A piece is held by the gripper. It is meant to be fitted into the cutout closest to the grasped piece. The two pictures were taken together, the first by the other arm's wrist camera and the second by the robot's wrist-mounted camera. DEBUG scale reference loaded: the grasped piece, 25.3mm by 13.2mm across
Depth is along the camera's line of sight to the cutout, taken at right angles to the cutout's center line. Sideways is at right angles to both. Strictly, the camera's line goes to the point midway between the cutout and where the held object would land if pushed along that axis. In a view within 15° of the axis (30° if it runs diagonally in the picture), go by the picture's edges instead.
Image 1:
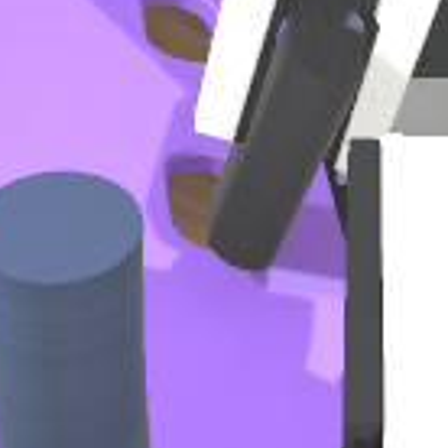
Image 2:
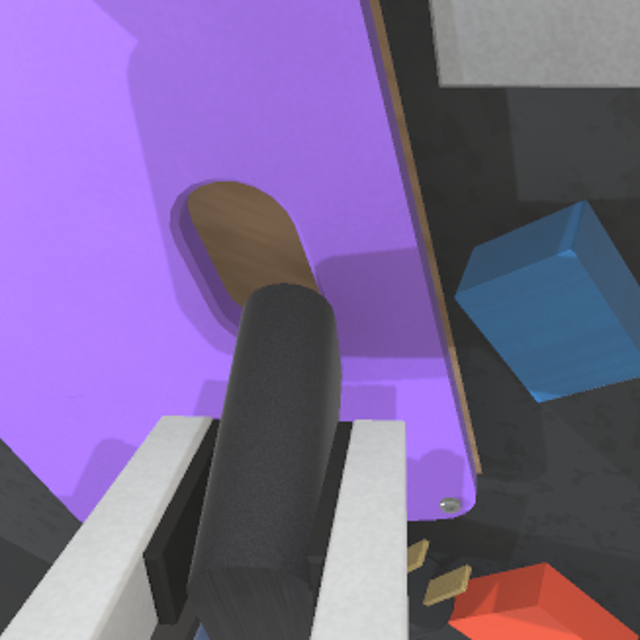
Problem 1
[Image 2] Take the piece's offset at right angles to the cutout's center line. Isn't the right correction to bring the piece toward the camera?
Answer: Yes

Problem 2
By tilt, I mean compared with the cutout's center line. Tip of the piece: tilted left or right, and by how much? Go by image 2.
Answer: Left by 5.3°

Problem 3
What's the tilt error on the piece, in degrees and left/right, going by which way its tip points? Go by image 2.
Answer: 5.3° left

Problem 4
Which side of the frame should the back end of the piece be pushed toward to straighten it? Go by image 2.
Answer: Left

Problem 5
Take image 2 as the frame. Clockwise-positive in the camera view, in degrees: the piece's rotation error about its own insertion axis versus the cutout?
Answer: 11.3°

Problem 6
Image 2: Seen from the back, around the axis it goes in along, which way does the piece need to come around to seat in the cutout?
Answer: Counterclockwise

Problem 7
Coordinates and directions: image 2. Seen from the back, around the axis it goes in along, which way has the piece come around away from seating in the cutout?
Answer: Clockwise

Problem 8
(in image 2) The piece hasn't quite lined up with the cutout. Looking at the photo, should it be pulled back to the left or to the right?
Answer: It should be pulled back to the left.

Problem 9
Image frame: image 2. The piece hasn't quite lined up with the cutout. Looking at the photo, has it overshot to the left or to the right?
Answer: It has overshot to the right.

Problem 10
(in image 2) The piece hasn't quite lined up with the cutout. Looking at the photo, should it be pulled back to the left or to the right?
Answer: It should be pulled back to the left.
